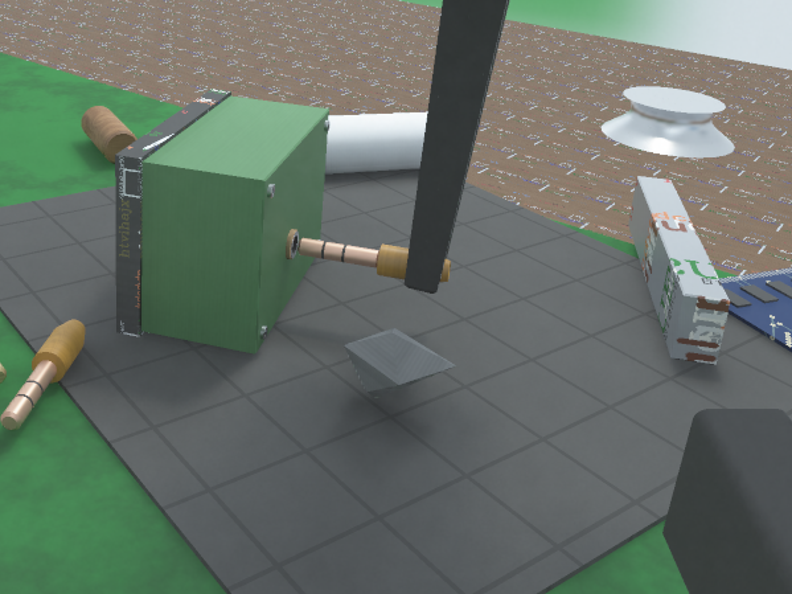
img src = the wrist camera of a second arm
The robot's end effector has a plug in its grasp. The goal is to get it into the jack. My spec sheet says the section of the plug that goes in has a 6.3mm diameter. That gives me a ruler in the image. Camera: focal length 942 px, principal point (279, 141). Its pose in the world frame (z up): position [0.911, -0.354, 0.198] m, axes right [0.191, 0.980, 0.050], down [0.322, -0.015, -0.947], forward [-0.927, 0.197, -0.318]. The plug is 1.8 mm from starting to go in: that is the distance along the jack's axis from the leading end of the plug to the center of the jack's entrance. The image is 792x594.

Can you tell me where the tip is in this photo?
(299, 245)

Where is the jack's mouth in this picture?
(294, 244)

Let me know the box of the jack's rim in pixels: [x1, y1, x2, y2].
[292, 235, 297, 254]

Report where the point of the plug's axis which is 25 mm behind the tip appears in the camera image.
(366, 257)

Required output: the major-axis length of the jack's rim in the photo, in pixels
19 px

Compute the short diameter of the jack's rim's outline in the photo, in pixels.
4 px

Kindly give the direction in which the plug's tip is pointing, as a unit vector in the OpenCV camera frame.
[-0.96, -0.13, 0.26]

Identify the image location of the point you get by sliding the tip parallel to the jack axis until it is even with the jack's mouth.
(294, 245)

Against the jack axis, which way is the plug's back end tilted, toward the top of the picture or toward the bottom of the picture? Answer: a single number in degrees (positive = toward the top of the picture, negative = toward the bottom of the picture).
0

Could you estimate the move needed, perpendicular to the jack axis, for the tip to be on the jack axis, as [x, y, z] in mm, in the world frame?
[-0.3, 0.1, 0.0]

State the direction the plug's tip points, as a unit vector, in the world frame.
[-0.46, -0.89, 0.00]
